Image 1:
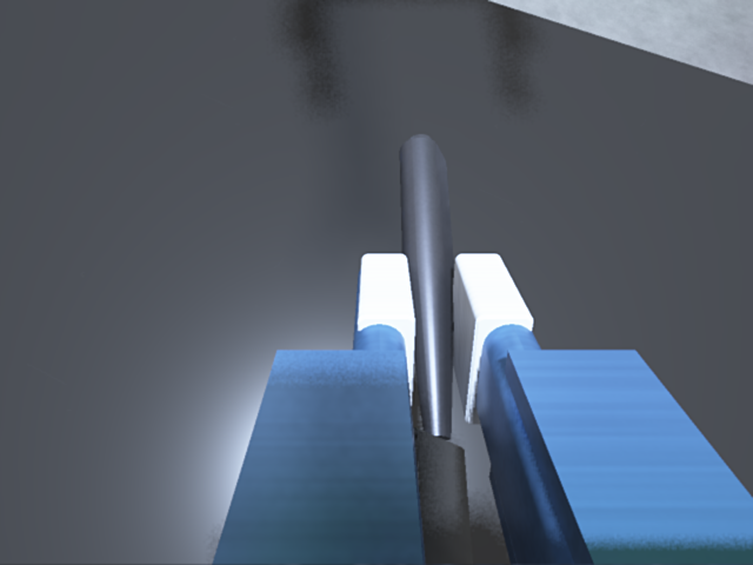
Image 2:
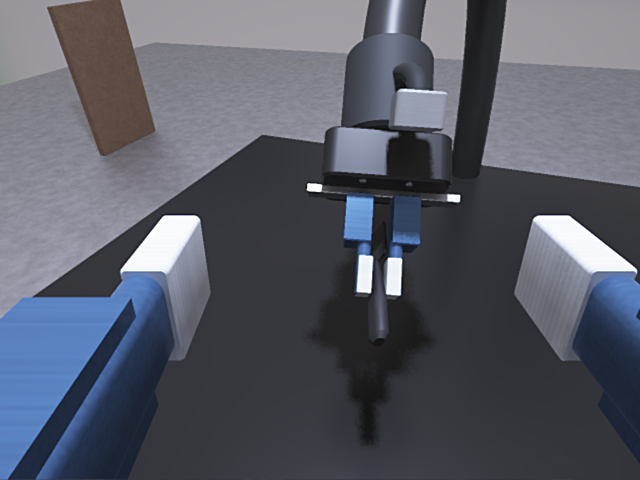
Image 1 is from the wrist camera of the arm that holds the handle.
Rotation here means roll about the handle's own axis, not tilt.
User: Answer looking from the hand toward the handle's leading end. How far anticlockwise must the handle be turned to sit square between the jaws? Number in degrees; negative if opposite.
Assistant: -25.0
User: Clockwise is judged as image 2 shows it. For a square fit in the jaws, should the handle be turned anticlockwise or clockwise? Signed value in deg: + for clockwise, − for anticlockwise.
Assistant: -25.0
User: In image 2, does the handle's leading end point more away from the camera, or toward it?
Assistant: Toward
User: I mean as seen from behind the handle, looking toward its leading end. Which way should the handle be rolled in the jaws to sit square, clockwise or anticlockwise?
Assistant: Clockwise
